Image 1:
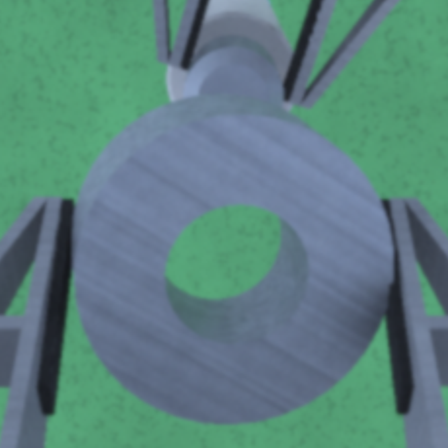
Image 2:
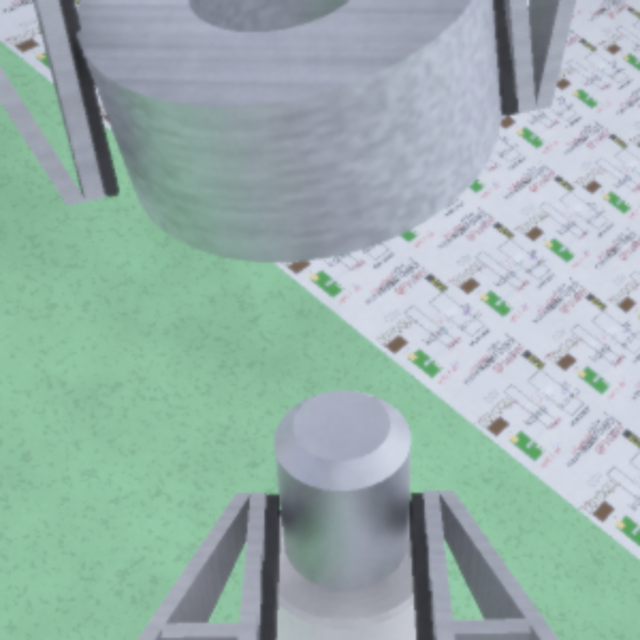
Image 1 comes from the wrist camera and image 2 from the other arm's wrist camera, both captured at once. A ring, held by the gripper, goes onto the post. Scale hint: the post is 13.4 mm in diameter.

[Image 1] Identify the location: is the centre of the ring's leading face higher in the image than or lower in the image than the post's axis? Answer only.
Lower

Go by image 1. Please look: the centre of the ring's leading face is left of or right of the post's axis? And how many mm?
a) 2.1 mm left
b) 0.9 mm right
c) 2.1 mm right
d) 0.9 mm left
a

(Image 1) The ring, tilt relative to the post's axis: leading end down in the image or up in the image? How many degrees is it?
0°

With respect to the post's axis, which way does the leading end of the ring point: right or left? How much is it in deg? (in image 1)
Left, 8°

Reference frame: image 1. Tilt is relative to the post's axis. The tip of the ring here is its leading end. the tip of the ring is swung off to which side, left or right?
left

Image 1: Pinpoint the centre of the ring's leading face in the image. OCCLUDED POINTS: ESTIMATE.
(217, 237)

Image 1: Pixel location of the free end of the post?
(233, 100)

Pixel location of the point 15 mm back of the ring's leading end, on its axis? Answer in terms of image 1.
(237, 275)

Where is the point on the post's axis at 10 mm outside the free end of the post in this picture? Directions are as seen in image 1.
(234, 112)

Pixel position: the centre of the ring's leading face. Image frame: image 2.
(313, 136)

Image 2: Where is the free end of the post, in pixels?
(341, 424)

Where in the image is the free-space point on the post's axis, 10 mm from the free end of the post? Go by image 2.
(338, 347)

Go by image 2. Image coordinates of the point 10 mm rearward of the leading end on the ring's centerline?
(291, 34)

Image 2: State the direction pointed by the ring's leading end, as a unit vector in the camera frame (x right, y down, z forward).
[0.15, 0.59, 0.79]

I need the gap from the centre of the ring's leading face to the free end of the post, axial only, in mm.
24.0 mm

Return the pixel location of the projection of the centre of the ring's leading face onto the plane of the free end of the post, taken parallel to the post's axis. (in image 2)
(324, 340)

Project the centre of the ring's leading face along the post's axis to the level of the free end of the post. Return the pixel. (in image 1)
(218, 189)

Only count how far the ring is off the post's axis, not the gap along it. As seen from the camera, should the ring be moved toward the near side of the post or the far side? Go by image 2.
near

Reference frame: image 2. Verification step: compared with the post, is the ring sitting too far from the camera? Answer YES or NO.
YES
